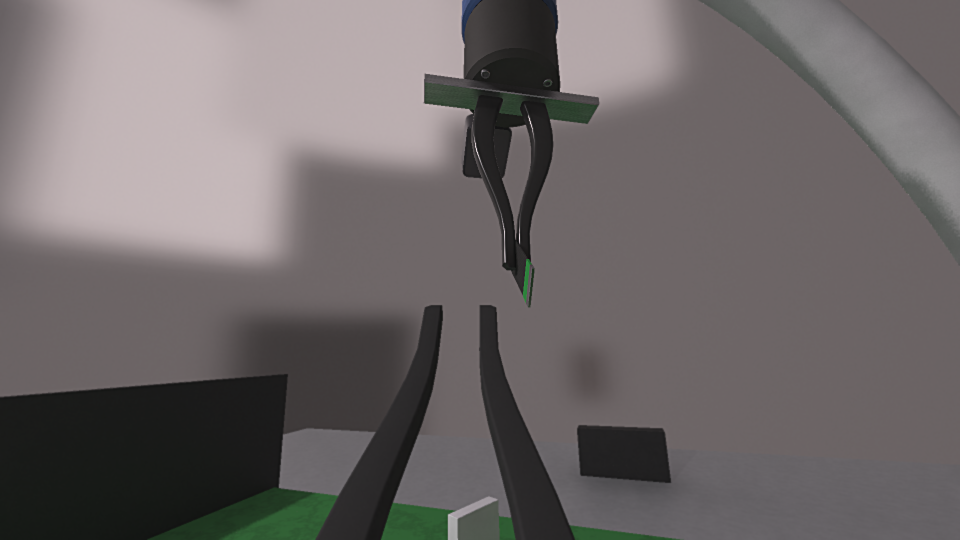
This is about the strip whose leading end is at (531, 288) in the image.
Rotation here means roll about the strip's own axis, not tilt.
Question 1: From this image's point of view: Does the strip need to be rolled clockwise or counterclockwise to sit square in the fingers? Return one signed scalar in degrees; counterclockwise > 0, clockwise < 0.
-4

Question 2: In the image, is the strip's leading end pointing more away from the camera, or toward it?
Toward

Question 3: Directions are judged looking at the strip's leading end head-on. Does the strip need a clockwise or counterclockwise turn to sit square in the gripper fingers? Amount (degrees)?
4° clockwise

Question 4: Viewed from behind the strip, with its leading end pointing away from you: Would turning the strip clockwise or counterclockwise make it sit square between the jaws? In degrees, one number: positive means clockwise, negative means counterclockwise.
-4
